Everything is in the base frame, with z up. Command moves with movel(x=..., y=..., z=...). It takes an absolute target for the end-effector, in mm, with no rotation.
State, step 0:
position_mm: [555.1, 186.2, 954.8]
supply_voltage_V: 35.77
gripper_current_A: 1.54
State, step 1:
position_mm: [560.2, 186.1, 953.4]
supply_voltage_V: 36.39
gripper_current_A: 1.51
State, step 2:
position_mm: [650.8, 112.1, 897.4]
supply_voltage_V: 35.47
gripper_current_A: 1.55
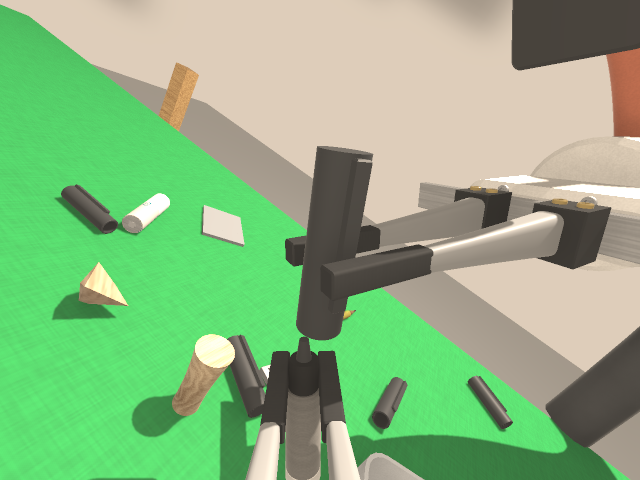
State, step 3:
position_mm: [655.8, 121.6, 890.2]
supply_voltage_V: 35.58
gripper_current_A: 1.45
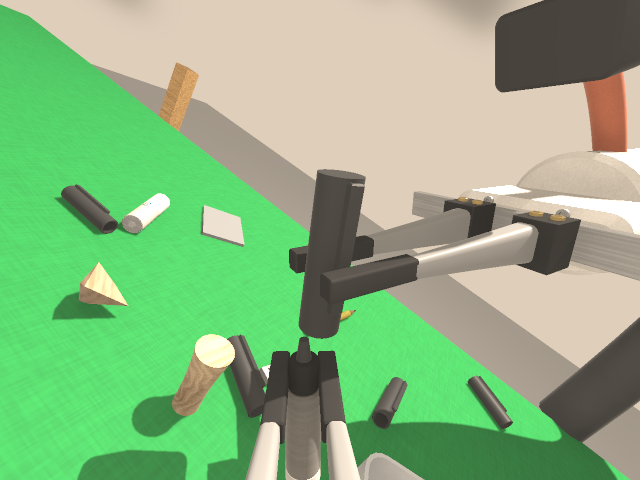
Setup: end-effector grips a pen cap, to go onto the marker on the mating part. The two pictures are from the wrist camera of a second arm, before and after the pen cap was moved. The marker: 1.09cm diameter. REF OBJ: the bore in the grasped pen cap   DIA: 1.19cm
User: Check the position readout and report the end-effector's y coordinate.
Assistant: 121.6
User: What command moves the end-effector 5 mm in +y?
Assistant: movel(x=655.8, y=126.6, z=890.2)
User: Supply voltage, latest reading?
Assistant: 35.58 V
